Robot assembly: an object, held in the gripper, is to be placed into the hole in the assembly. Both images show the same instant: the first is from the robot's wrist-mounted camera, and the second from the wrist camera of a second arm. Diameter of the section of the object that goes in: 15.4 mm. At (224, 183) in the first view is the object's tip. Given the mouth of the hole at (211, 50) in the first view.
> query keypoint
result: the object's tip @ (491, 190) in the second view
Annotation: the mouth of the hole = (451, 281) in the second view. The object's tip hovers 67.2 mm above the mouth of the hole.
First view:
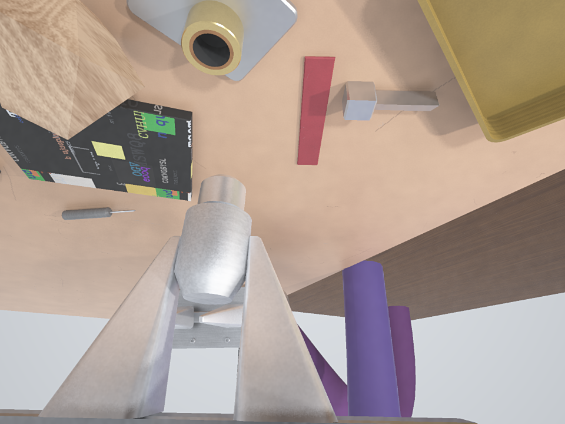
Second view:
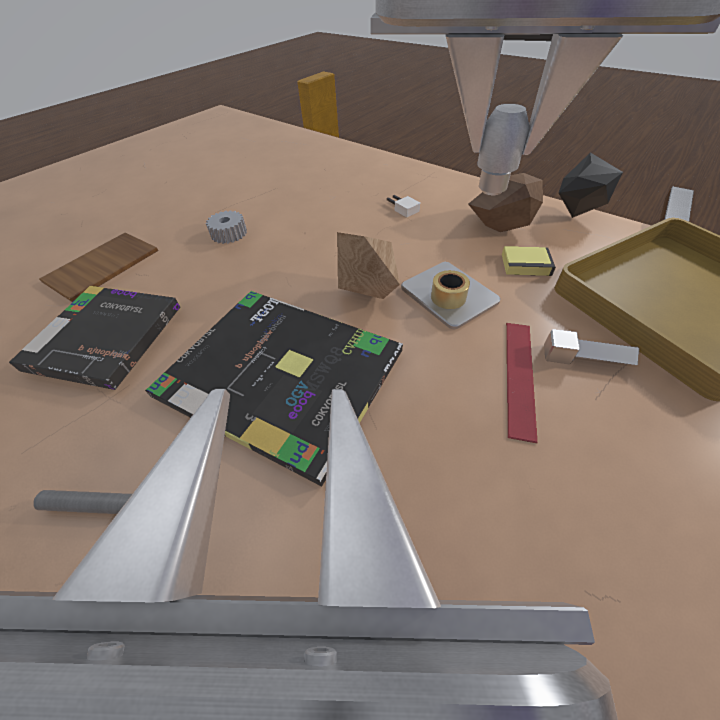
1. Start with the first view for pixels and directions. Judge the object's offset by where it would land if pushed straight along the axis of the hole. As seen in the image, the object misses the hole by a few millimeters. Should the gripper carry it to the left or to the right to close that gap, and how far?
To the left, 12.7 mm
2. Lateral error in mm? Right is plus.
12.7 mm
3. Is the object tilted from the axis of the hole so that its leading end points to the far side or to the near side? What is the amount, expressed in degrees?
1° to the far side
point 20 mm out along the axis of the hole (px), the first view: (205, 82)
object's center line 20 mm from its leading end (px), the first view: (216, 235)
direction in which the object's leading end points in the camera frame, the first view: [0.03, -0.87, 0.48]
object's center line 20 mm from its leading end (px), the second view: (500, 152)
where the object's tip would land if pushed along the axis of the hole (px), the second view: (469, 285)
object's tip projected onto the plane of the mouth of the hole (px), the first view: (240, 56)
